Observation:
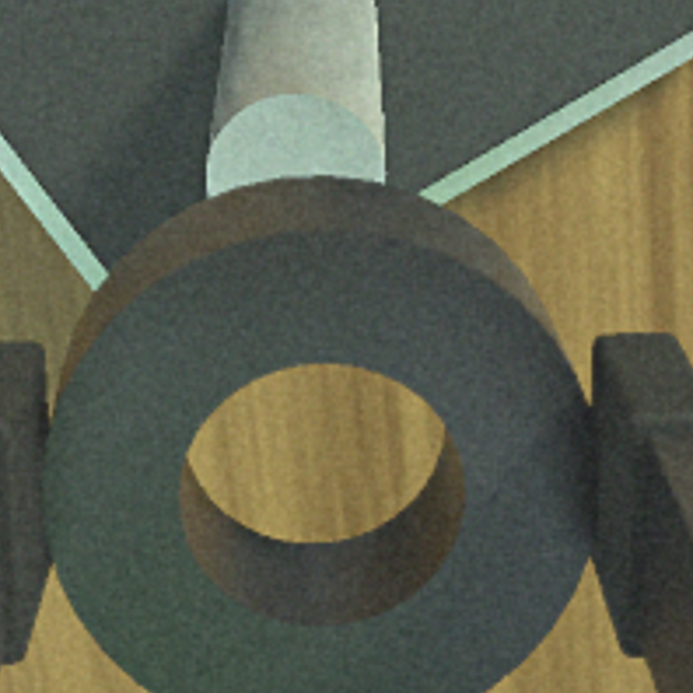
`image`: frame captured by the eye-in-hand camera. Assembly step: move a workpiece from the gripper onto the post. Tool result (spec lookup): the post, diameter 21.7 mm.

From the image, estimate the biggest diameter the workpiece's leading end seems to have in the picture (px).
513 px
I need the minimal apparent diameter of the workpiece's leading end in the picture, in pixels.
474 px
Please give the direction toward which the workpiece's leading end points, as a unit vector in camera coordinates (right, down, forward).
[-0.03, -0.34, 0.94]
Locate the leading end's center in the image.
(314, 423)
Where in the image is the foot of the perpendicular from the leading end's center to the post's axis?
(285, 441)
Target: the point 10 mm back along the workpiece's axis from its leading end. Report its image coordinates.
(318, 465)
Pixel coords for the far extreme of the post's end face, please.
(293, 260)
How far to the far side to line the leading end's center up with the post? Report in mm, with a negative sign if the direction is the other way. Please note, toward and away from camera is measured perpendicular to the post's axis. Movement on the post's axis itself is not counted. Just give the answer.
2.0
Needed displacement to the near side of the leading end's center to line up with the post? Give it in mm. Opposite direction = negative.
-2.0
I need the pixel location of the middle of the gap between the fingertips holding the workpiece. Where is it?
(319, 447)
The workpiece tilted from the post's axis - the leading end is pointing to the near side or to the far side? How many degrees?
far side, 8 degrees
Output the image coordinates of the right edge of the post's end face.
(385, 181)
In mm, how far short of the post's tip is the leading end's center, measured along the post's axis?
63.0 mm
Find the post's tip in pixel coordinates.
(295, 178)
